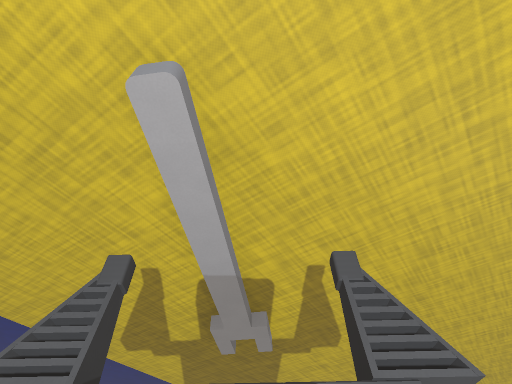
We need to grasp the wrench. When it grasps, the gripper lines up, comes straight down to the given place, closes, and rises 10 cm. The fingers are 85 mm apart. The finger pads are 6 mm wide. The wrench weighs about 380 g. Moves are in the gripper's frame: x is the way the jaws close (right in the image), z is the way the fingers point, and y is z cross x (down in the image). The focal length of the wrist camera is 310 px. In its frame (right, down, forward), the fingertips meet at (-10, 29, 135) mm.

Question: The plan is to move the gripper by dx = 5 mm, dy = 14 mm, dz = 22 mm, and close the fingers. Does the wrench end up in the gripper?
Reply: Yes

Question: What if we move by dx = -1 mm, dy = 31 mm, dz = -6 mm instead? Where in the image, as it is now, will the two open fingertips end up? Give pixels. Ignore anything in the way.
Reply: (146, 309) and (321, 306)

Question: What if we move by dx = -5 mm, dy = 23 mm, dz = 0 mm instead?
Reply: (136, 289) and (312, 286)

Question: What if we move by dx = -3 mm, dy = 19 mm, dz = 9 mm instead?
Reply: (144, 270) and (315, 267)

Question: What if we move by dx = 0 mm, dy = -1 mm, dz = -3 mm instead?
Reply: (131, 265) and (332, 261)

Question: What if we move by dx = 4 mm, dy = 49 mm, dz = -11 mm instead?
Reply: (161, 335) and (327, 332)
